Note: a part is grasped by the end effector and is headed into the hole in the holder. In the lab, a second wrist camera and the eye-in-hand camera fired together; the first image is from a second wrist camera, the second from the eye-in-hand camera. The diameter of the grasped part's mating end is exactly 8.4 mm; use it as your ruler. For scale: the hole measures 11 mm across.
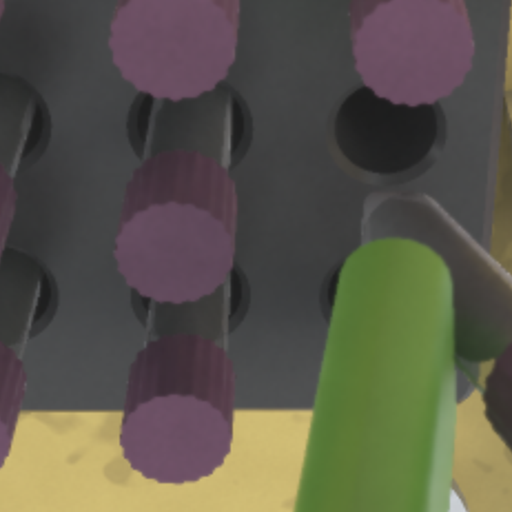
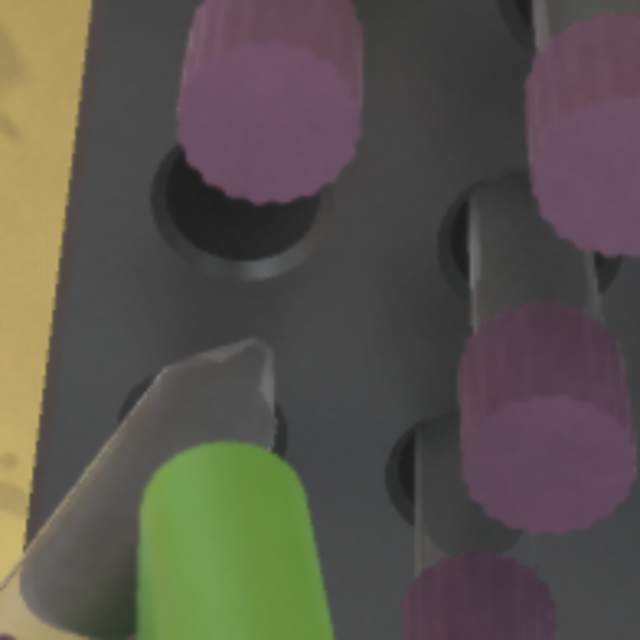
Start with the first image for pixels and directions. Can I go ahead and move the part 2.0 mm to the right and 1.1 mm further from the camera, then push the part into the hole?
No. Swing the part's rear end 19° to the left, pivoting on its tip. Then make that move, and slide it straight in.
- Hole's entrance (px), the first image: [386, 132]
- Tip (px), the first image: [374, 202]
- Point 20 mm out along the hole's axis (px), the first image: [397, 222]
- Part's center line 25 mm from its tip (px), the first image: [482, 318]
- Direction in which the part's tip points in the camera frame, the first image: [-0.45, -0.36, 0.82]
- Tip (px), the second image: [257, 351]
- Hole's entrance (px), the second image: [241, 202]
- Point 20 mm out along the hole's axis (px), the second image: [223, 357]
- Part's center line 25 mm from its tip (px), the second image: [95, 580]
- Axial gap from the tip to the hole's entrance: 17.5 mm
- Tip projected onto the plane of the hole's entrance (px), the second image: [269, 217]
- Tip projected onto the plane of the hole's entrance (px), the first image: [366, 124]
